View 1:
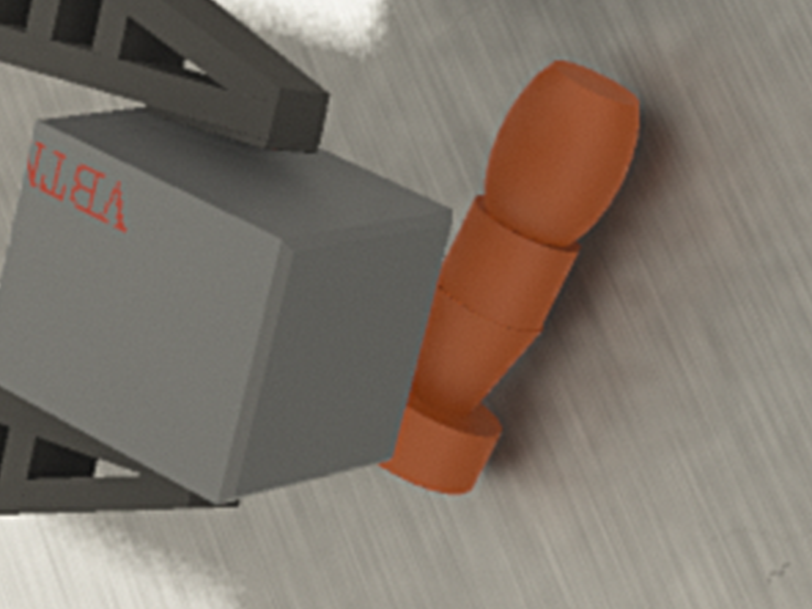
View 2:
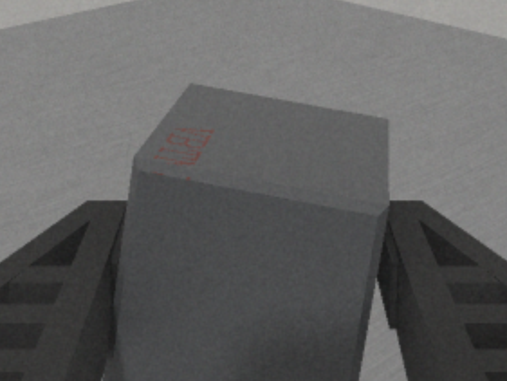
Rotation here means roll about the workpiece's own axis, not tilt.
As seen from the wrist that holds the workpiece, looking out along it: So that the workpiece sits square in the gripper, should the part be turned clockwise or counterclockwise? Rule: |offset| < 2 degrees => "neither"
counterclockwise
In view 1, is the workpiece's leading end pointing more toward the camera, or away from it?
toward
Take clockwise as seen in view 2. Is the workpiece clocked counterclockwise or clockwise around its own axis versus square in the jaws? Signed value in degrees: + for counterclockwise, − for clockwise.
-9
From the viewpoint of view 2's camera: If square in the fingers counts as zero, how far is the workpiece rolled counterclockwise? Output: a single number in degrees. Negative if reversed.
-9
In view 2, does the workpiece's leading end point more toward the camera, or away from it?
away
